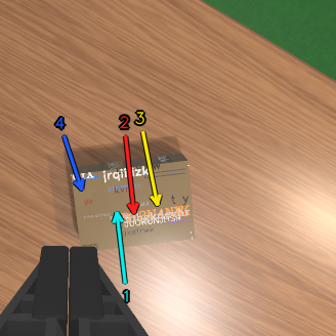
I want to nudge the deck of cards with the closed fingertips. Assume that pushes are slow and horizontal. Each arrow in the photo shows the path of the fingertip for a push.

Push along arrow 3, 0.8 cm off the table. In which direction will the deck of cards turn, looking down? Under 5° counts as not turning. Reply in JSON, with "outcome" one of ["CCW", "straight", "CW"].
{"outcome": "CW"}

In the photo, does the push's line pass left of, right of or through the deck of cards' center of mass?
Right of it

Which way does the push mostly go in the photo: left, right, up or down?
down

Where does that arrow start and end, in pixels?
From (142, 132) to (157, 204)
